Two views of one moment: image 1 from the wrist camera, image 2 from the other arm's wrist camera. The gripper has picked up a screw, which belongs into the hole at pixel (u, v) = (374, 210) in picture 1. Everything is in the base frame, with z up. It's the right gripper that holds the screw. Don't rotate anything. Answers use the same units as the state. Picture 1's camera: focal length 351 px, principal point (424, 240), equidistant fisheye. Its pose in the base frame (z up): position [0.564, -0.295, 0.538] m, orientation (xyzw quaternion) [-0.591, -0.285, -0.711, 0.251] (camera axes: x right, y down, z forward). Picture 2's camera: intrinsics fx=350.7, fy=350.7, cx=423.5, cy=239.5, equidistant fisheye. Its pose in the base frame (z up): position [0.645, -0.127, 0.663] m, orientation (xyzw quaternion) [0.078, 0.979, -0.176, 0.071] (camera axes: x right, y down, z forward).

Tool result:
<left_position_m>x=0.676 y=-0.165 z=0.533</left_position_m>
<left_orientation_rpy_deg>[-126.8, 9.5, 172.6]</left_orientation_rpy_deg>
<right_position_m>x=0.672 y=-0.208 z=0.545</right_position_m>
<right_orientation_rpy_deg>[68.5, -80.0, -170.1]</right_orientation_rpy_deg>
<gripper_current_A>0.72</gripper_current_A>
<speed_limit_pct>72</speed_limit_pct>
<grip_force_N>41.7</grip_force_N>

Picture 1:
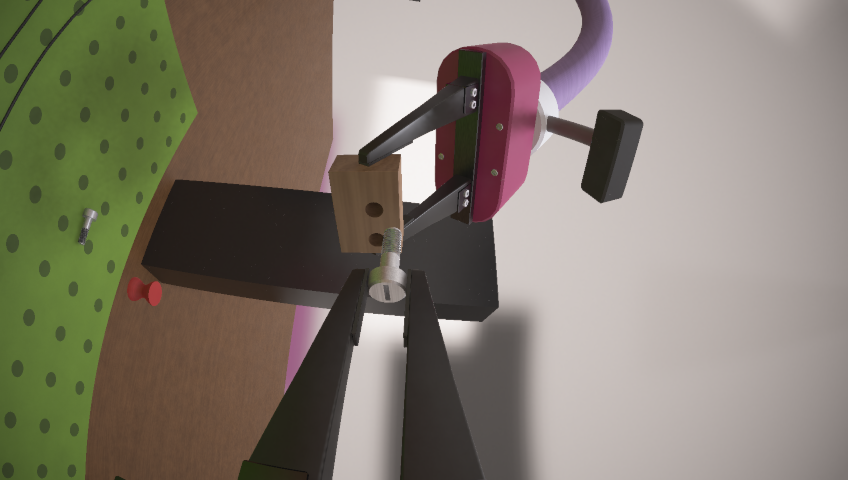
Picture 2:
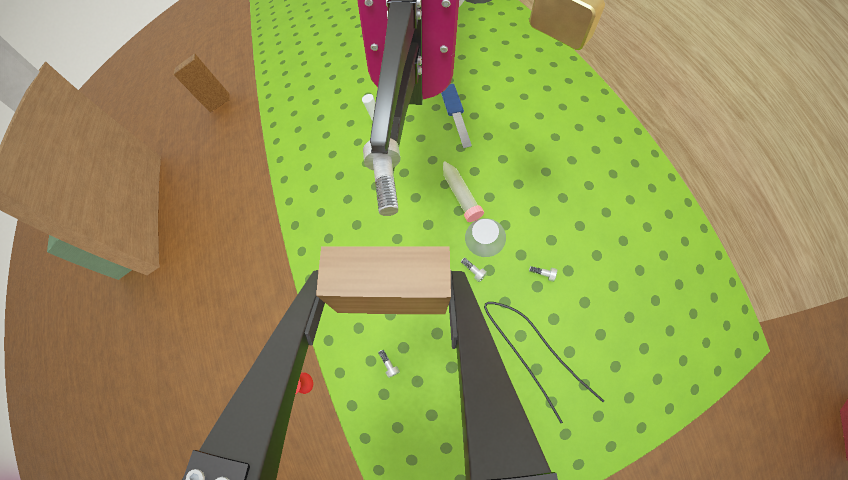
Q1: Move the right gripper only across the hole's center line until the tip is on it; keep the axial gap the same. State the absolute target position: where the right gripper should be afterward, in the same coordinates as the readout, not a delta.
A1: x=0.672 y=-0.207 z=0.535
